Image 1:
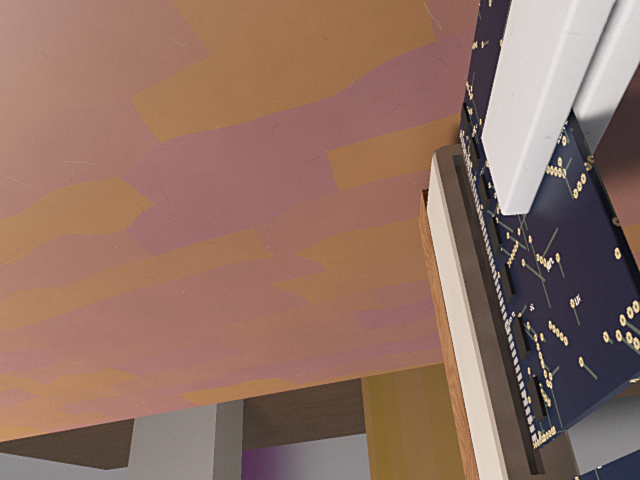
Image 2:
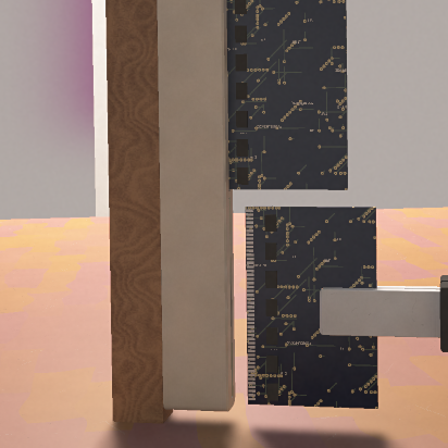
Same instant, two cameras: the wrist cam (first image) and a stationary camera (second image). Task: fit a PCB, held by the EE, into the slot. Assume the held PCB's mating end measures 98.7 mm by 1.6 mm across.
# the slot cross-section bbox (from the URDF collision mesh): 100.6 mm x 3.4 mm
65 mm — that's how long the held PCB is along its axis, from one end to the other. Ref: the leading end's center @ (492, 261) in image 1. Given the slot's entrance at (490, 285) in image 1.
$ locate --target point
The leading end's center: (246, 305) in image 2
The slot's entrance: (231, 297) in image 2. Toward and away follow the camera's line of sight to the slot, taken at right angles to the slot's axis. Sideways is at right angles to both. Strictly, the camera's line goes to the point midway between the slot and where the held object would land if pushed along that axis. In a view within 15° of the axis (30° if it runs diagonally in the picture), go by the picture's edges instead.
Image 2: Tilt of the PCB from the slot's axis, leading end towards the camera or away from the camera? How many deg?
0.2° away
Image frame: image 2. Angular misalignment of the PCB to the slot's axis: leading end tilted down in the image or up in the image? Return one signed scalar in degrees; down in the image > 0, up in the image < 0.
0.2
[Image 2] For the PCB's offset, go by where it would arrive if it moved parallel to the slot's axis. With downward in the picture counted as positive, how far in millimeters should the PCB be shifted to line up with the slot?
-3.6 mm
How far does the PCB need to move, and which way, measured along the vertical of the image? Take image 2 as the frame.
3.6 mm toward the top
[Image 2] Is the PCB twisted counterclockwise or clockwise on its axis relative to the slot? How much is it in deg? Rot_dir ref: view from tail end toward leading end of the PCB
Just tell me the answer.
0.9° clockwise
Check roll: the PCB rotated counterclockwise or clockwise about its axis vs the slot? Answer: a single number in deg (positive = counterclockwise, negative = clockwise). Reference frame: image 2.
-0.9
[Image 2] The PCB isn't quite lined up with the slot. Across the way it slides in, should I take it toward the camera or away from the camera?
toward
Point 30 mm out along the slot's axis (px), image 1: (510, 229)
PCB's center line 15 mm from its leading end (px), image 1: (502, 233)
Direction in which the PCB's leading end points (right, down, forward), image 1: [0.11, 0.52, 0.85]
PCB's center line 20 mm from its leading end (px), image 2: (286, 306)
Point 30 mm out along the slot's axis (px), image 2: (290, 299)
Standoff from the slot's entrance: 7.9 mm
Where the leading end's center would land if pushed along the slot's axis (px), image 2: (231, 304)
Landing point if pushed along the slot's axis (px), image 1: (487, 274)
